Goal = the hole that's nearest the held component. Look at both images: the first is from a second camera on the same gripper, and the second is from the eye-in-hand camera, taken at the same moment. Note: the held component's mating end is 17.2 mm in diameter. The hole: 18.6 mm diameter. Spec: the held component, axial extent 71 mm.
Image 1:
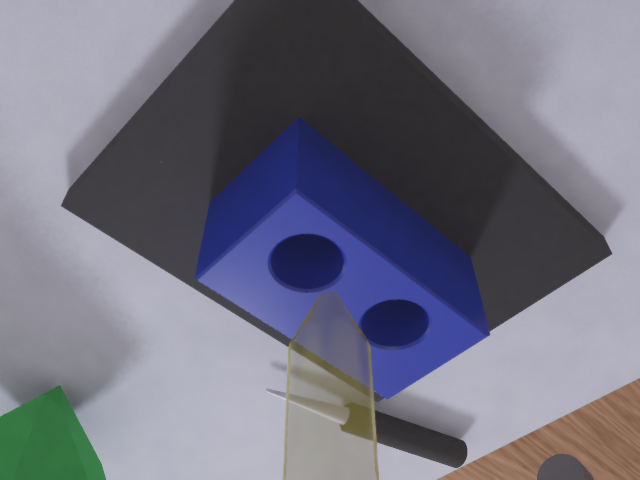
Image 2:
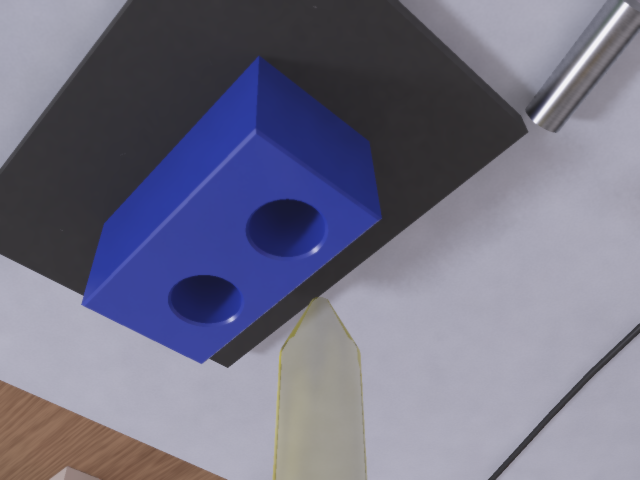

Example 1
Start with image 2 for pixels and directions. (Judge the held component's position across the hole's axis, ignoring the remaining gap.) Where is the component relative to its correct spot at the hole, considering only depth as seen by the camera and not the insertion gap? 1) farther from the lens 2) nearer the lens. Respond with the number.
1

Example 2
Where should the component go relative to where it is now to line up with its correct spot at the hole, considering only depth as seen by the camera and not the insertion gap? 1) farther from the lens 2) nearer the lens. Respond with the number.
2

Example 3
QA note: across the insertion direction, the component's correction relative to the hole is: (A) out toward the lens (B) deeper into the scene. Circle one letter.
A

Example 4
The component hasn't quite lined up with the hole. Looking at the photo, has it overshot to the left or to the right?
It has overshot to the right.

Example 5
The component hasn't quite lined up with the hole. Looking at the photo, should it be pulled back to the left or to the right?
It should be pulled back to the left.

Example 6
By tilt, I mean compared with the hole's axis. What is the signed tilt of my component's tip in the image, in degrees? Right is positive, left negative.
2°

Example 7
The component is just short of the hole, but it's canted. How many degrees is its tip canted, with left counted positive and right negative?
-2°
